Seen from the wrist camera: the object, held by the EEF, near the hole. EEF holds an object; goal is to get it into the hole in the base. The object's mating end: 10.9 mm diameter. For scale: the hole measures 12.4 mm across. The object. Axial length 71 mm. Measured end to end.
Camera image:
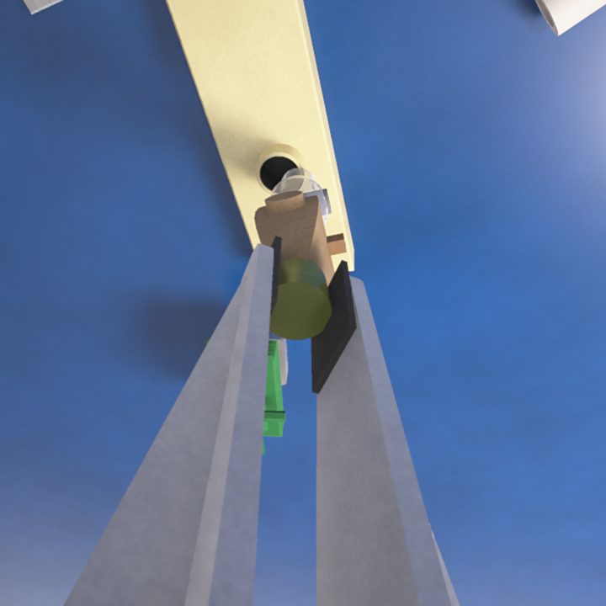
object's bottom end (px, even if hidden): (298, 184)
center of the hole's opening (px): (279, 175)
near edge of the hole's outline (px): (282, 157)
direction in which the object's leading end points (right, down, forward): [0.00, -0.55, 0.83]

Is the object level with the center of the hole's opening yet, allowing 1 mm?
yes
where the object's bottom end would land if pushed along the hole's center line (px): (298, 182)

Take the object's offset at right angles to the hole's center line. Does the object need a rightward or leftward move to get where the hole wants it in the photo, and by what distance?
Leftward, 6.3 mm

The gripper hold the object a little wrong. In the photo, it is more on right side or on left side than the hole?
Right side

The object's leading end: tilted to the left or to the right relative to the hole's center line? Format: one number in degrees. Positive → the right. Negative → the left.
-2.5

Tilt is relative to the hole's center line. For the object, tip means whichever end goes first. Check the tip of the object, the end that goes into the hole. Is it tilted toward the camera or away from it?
Away from it

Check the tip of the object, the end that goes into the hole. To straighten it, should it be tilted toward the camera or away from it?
Toward the camera

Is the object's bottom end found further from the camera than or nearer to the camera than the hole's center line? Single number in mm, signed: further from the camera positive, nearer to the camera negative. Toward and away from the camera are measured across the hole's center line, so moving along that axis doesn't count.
+1.3

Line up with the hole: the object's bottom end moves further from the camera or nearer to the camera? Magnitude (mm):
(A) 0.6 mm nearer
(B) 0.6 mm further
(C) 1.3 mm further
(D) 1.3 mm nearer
D
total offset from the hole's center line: 6.4 mm
